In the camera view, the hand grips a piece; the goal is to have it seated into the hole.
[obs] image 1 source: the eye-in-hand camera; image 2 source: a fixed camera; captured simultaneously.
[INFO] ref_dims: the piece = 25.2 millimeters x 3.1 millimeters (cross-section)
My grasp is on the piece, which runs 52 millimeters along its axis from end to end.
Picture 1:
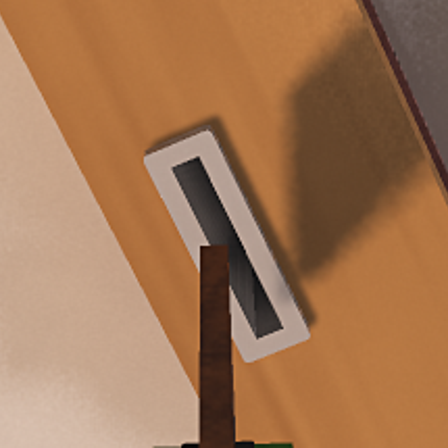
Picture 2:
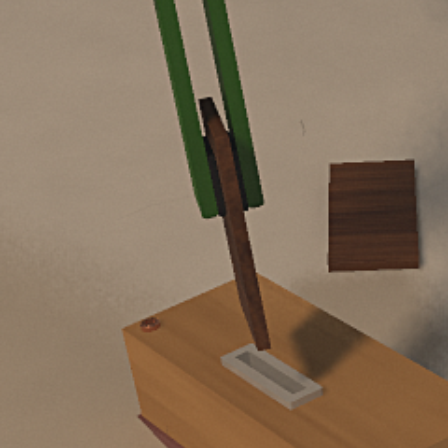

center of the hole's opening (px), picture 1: (228, 249)
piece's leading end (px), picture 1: (218, 343)
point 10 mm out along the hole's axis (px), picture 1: (229, 289)
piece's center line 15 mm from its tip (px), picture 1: (219, 419)
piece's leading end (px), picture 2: (255, 325)
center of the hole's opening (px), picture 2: (270, 372)
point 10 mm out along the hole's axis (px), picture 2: (262, 334)
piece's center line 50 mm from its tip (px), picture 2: (214, 124)
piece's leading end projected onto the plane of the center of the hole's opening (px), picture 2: (266, 382)
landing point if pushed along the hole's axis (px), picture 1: (217, 280)
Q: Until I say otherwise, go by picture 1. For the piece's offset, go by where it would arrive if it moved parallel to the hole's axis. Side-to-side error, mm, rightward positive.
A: -1.4 mm
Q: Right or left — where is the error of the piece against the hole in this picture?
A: Left
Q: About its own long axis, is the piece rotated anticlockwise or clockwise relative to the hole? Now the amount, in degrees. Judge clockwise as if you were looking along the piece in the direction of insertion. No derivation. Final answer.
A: clockwise, 22 degrees
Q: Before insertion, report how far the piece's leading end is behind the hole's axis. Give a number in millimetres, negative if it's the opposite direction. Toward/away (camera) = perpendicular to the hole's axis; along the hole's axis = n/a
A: 4.3
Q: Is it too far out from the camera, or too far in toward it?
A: Too far out from the camera, 4.3 mm.
